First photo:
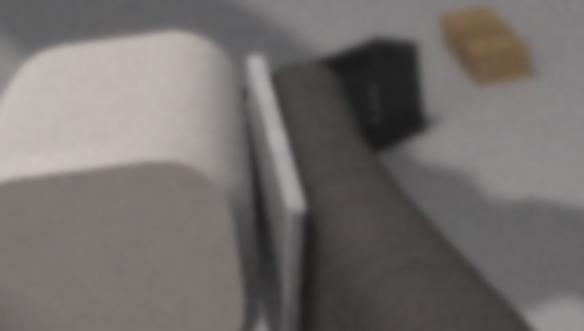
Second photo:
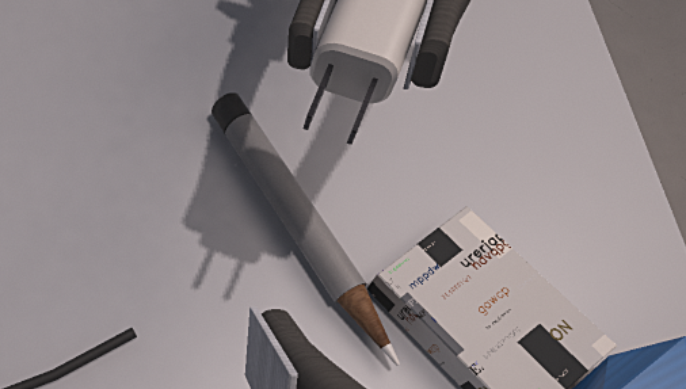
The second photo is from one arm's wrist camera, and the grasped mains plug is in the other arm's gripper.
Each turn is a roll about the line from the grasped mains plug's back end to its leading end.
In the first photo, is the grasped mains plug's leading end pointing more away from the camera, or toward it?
away

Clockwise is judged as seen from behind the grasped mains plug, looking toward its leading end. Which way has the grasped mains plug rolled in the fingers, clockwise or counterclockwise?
counterclockwise
